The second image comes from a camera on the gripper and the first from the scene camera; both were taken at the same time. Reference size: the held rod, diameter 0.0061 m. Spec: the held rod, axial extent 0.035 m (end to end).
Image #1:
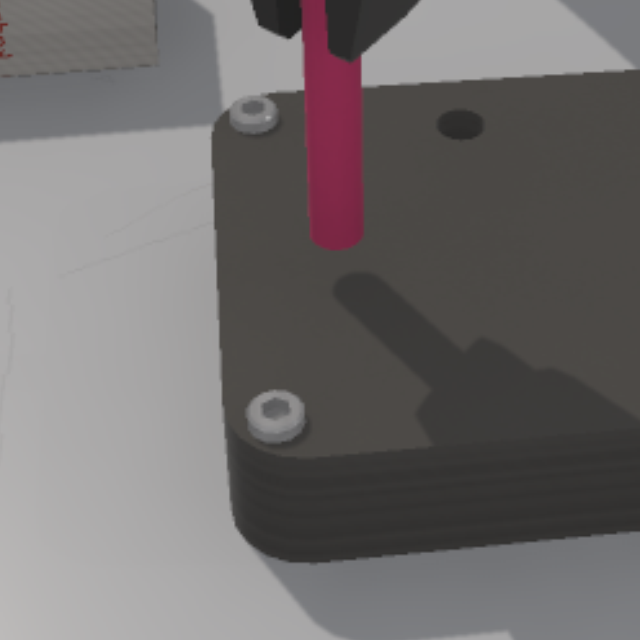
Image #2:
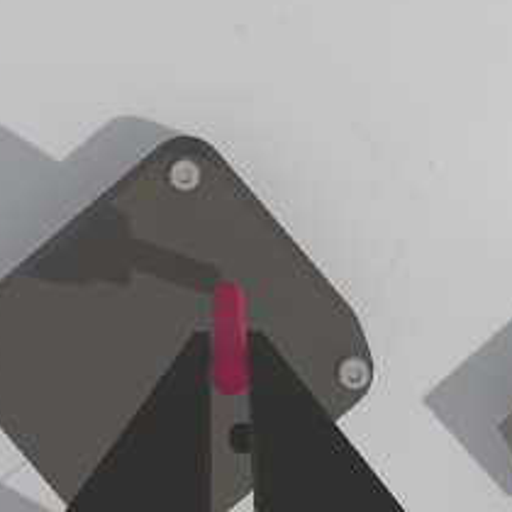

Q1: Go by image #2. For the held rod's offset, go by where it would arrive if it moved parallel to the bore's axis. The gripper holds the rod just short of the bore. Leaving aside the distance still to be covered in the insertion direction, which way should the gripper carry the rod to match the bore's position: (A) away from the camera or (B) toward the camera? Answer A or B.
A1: A

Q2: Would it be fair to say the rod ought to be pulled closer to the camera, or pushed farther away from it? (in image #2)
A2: pushed

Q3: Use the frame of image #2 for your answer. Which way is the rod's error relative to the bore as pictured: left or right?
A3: Left

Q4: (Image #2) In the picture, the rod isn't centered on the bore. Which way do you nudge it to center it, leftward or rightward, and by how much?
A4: Rightward, 1.9 mm

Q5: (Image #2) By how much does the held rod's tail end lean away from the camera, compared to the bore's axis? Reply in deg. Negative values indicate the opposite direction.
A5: 0

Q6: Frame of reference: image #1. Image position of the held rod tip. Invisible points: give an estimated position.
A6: [336, 232]

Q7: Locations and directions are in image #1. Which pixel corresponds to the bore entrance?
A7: [460, 124]

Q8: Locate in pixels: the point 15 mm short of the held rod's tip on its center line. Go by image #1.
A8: [334, 127]

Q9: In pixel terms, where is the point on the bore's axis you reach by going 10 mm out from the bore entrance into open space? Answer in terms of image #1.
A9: [462, 60]

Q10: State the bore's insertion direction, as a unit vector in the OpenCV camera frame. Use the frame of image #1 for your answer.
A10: [-0.03, 0.80, 0.59]

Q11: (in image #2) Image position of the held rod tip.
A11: [227, 296]

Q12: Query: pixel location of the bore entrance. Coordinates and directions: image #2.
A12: [242, 438]

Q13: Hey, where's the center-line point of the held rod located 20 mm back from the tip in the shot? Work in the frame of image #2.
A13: [228, 338]

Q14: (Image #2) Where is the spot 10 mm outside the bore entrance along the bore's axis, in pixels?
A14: [243, 464]

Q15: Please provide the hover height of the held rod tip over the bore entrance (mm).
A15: 5.7

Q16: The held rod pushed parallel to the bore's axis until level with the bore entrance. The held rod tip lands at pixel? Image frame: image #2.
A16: [226, 285]

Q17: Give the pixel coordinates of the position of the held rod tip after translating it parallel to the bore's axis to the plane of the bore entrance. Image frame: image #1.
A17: [337, 269]
